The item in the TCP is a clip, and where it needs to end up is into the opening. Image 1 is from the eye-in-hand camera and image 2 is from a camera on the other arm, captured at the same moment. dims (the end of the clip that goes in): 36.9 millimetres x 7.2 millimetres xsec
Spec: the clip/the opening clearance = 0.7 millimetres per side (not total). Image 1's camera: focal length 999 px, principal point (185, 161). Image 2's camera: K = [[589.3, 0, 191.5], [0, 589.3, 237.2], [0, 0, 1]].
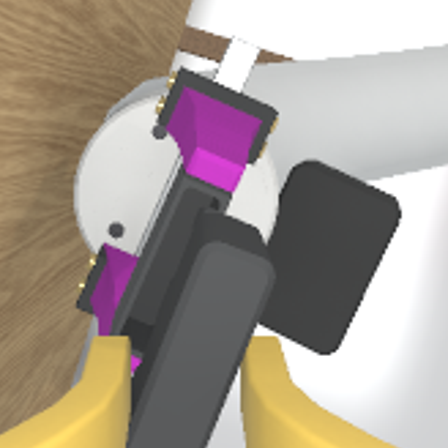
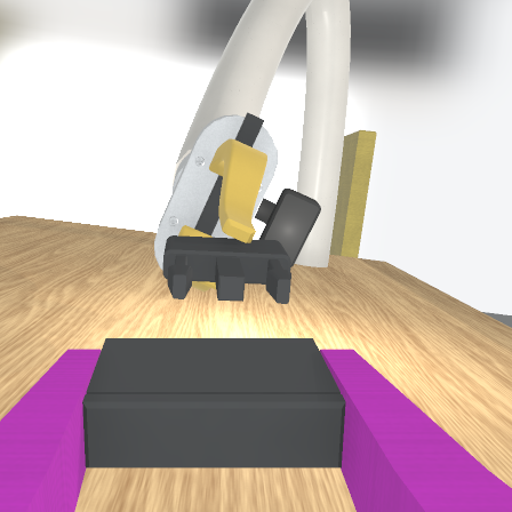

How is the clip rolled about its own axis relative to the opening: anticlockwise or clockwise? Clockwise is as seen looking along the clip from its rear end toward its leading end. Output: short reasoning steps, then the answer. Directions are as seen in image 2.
Across its leading end, its midline runs from (172, 286) to (290, 291)
Matched to the opening, that would run from (172, 289) to (290, 289)
So it's rolled about 3° anticlockwise
Answer: Anticlockwise
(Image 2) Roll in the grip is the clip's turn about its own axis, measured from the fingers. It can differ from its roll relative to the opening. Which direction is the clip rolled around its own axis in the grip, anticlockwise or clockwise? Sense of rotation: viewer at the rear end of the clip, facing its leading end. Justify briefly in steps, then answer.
Across its leading end, its midline runs from (172, 286) to (290, 291)
Square in the fingers, that would run from (177, 266) to (284, 311)
So it's rolled about 21° clockwise
Answer: Clockwise
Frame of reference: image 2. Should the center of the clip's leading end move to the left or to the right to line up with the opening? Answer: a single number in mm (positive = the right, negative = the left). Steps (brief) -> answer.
Leading end at (231, 289), opening at (209, 365)
Gap along the axis ≈ 48.6 mm
Pushed straight in, it lands at (247, 363)
Its miss has a component of 37.8 px to the right
Scale that way ≈ 4.94 px/mm
Offset = 37.8 / 4.94 = 7.7 mm
Answer: -7.7
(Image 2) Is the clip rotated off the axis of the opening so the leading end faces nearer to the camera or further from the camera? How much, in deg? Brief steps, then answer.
Leading end at (231, 289)
30 mm back along its center line: (225, 261)
If it were straight, that would be at (225, 261)
The difference has a component of 0.0 px further from the camera
At about 2.9 px/mm, that's 0.0 / 2.9 = 0.0 mm
Its rear end leans asin(0.0 / 30) = 0° that way
Answer: 0 deg
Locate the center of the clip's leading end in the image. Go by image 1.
(184, 303)
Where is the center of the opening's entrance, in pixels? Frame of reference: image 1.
(168, 272)
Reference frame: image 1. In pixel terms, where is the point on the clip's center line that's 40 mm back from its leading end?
(183, 390)
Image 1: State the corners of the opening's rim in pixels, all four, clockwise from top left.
(186, 184), (223, 200), (151, 357), (115, 342)
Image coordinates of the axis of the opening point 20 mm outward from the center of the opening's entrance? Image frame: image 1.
(167, 297)
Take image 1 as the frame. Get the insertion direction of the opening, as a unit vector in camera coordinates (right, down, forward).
[0.00, -0.14, 0.99]
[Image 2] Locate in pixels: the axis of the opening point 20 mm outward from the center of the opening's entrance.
(206, 328)
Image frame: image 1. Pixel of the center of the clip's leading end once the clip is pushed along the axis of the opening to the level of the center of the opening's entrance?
(184, 241)
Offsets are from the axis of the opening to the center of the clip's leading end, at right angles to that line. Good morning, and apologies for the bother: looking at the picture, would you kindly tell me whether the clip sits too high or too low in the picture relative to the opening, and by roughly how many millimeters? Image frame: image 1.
Too high, by 6.9 mm
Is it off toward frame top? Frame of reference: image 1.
Yes
